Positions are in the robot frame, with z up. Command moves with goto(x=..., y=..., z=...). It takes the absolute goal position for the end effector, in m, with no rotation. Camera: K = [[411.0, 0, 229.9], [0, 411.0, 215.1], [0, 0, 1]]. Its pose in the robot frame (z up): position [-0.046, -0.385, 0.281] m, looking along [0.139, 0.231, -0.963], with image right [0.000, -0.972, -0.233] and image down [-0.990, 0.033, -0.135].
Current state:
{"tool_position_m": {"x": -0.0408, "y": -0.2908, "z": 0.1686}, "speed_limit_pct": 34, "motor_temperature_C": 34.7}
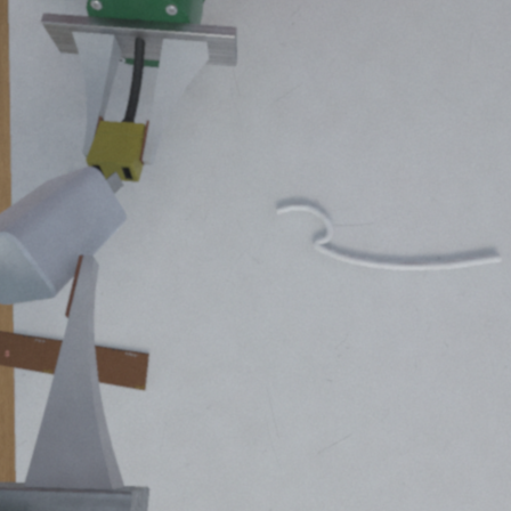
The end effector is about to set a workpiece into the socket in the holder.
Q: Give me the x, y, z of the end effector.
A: {"x": -0.0408, "y": -0.2908, "z": 0.1686}

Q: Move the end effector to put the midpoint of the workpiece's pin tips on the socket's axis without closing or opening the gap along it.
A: goto(x=-0.0423, y=-0.2891, z=0.1654)
